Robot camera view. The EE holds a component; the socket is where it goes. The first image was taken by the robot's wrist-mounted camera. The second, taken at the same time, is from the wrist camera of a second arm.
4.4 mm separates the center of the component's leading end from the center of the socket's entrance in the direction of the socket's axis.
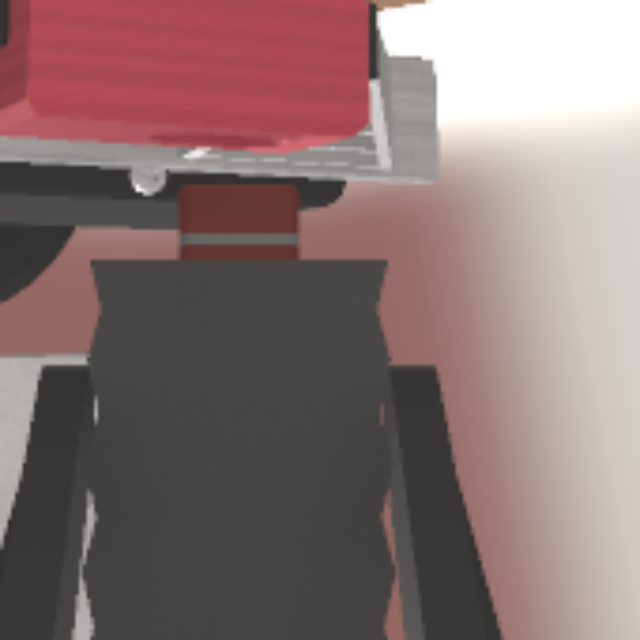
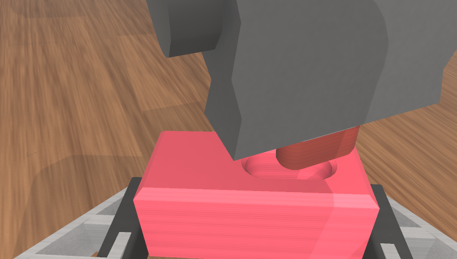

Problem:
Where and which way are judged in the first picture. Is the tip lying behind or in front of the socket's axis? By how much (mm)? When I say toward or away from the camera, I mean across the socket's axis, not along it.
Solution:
3.8 mm behind

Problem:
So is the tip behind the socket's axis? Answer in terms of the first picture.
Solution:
Yes

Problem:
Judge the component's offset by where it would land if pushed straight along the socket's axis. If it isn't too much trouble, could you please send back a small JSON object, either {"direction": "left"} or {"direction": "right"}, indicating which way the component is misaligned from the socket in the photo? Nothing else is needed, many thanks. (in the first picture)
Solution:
{"direction": "right"}

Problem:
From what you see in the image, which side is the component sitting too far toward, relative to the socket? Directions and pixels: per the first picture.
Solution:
The right

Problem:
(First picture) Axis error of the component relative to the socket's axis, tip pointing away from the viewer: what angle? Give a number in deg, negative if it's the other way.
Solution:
0

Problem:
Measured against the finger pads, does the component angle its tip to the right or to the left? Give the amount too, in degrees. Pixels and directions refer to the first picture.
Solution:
0°

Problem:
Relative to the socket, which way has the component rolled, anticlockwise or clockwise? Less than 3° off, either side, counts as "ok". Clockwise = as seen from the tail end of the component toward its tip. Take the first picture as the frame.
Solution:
Anticlockwise

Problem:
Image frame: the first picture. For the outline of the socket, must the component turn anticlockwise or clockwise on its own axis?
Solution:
Clockwise

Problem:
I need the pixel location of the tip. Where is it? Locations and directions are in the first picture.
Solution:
(238, 186)

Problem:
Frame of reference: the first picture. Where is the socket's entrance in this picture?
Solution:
(220, 140)

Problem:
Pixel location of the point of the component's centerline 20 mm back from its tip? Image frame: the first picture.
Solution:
(238, 381)

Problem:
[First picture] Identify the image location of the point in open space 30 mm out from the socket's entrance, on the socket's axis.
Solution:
(219, 441)

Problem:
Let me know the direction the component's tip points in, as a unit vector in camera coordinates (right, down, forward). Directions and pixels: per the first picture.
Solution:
[0.00, -0.97, 0.24]

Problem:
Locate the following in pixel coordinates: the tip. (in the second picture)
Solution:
(315, 152)

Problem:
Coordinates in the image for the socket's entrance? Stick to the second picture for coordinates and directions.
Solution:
(288, 162)

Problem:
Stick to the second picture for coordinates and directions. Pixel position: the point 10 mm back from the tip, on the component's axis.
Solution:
(324, 94)

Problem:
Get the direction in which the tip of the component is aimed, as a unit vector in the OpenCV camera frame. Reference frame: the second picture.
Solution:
[0.03, 0.81, 0.58]

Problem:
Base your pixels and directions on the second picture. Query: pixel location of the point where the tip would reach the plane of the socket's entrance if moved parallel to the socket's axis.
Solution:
(311, 174)

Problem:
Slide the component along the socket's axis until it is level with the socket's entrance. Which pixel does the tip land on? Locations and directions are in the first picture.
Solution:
(238, 145)
